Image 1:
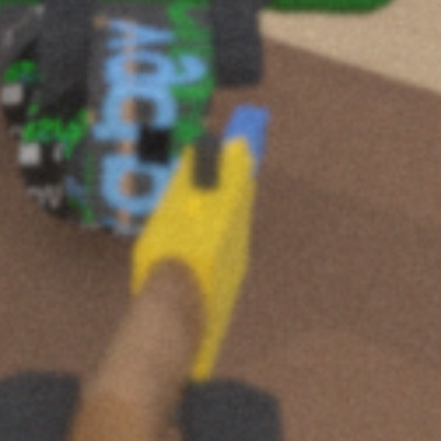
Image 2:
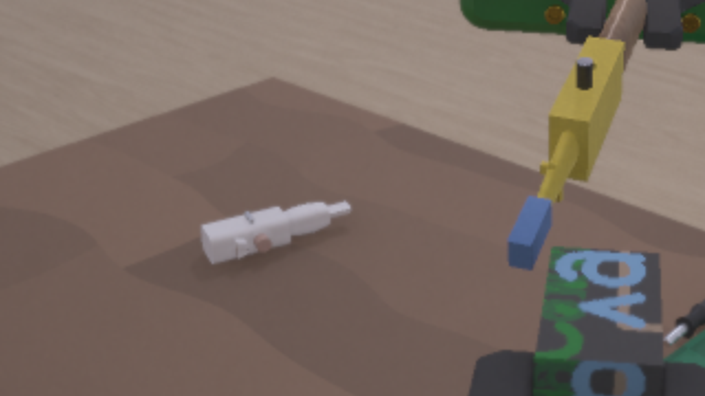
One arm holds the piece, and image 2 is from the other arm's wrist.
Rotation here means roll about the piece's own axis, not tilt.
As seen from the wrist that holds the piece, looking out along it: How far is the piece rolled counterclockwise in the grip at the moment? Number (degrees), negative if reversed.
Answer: -1

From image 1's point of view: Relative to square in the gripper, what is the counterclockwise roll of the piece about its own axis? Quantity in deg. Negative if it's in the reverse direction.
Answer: -1

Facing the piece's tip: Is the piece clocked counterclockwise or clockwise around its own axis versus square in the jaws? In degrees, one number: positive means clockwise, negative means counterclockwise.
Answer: -1
